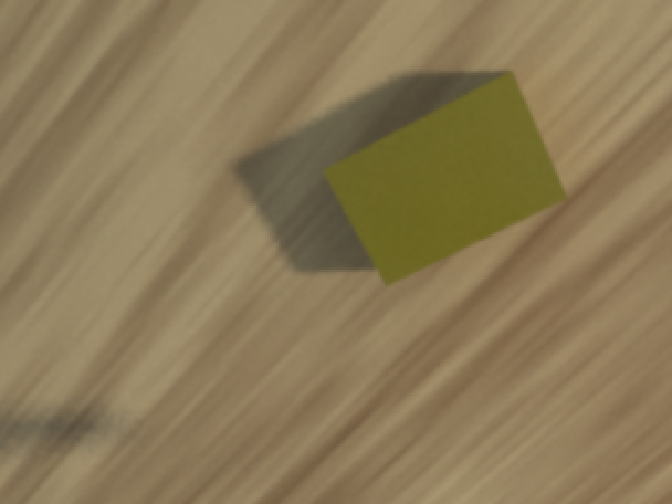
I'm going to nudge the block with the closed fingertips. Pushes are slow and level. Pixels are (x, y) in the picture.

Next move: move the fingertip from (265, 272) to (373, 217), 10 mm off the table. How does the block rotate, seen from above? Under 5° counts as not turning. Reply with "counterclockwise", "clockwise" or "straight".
straight
